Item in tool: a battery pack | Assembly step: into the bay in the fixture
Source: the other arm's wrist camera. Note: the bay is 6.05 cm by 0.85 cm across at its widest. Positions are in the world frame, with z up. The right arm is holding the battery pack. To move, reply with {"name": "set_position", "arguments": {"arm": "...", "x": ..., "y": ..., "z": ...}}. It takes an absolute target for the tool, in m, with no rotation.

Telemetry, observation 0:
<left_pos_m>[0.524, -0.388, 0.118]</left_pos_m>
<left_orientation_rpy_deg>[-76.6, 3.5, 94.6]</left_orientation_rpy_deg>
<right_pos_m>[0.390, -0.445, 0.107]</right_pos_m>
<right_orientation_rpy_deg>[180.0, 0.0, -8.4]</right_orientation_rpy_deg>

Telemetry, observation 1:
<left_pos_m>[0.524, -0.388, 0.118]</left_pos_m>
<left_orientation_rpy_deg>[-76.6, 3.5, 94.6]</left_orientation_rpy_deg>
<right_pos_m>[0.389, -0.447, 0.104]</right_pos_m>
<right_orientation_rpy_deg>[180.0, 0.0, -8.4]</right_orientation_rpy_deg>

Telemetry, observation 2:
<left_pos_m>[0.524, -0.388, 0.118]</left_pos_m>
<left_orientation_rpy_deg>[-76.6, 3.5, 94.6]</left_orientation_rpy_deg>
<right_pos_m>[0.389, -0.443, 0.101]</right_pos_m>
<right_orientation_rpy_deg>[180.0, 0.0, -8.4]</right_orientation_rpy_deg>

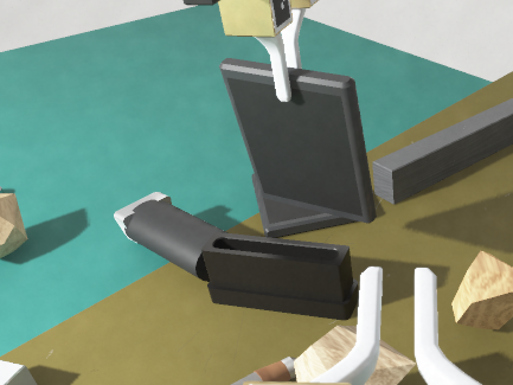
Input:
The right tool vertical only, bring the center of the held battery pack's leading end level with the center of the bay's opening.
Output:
{"name": "set_position", "arguments": {"arm": "right", "x": 0.389, "y": -0.443, "z": 0.089}}
